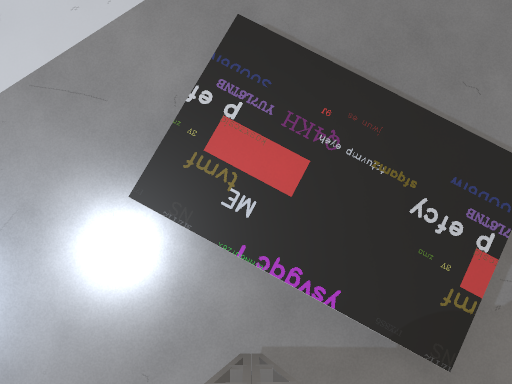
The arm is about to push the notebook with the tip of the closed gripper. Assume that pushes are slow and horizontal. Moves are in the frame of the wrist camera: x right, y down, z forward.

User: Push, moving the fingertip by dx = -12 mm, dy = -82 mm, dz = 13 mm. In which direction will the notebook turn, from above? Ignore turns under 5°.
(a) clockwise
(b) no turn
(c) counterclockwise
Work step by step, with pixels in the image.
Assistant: The push goes from (251, 360) to (222, 147).
In the image, it goes mostly up.
The center of mass is at (334, 184).
The push's line passes left of the center of mass.
Pushing up, left of the center of mass, turns it clockwise.
Answer: a
